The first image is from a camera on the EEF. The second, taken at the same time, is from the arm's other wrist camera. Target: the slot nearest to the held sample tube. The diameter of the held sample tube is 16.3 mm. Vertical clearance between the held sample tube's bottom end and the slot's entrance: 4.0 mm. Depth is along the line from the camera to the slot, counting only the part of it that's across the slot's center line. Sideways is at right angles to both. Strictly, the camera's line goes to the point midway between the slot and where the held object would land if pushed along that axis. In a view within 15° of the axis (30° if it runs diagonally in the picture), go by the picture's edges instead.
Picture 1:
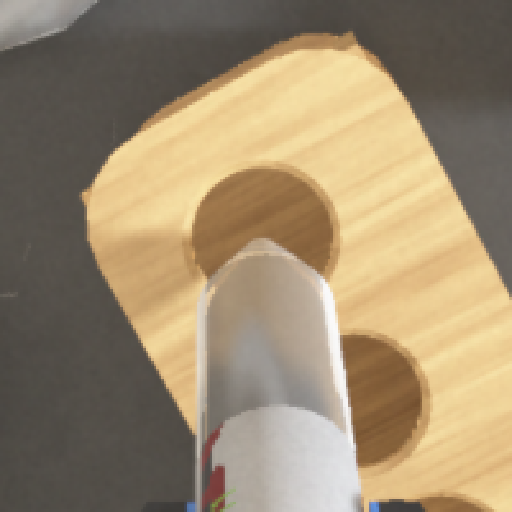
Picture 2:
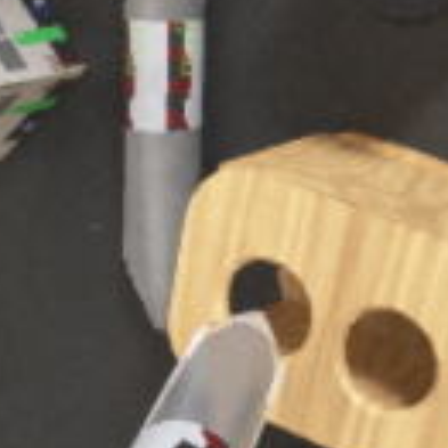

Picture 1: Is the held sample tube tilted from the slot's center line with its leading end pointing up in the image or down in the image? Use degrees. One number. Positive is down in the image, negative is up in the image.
-20

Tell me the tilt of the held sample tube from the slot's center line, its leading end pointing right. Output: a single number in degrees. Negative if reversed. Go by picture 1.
-4

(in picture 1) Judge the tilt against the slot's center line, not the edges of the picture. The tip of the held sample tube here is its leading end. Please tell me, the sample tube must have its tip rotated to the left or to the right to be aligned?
To the right.

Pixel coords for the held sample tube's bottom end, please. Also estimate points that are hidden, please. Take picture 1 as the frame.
[261, 252]

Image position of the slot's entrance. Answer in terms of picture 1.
[261, 239]

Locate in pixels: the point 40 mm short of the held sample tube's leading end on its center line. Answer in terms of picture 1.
[274, 442]

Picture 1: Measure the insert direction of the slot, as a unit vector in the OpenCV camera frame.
[0.08, -0.22, 0.97]

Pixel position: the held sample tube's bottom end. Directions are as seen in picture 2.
[255, 321]

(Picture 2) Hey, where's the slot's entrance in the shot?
[263, 311]

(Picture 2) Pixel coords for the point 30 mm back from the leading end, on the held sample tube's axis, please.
[211, 413]

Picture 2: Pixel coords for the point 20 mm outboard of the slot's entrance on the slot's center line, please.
[200, 344]

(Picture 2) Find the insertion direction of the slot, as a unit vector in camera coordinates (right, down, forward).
[0.38, -0.36, 0.85]

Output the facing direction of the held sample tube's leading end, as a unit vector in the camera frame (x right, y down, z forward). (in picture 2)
[0.09, -0.55, 0.83]

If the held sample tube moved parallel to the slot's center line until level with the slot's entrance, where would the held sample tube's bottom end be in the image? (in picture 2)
[267, 315]

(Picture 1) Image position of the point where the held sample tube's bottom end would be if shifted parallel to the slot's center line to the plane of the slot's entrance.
[262, 247]
